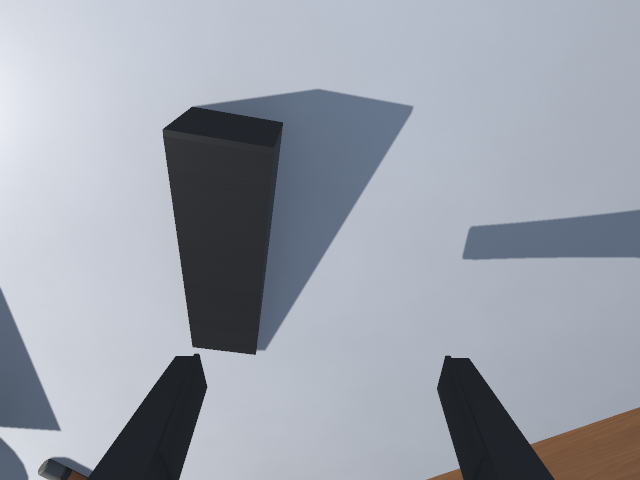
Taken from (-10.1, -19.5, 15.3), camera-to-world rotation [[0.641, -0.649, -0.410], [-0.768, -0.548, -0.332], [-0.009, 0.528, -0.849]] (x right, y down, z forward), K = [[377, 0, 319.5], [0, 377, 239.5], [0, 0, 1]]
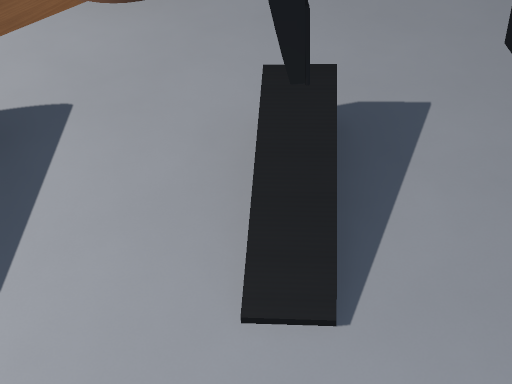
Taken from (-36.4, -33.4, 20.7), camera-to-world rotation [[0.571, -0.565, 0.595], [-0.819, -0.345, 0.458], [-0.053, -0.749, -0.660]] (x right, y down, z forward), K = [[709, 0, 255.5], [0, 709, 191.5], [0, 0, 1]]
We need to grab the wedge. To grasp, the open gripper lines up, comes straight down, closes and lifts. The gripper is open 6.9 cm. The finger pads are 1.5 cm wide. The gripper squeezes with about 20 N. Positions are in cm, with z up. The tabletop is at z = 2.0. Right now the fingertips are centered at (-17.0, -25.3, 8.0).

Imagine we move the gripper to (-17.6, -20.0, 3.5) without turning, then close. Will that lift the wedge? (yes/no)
yes

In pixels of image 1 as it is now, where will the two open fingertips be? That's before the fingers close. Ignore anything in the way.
(99, 211) and (294, 212)

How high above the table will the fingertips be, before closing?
1.5 cm

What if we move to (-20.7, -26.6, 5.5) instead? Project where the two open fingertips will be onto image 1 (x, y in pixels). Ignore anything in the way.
(203, 380) and (375, 381)

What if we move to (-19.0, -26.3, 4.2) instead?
(225, 329) and (395, 330)

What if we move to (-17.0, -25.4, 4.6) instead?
(232, 297) and (419, 298)

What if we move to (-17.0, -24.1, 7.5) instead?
(174, 339) and (410, 341)

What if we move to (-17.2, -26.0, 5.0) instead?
(240, 315) and (428, 316)

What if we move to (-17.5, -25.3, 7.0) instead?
(205, 351) and (421, 353)

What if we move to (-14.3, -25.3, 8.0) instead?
(256, 318) and (519, 320)

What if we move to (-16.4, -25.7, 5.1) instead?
(245, 298) and (440, 299)
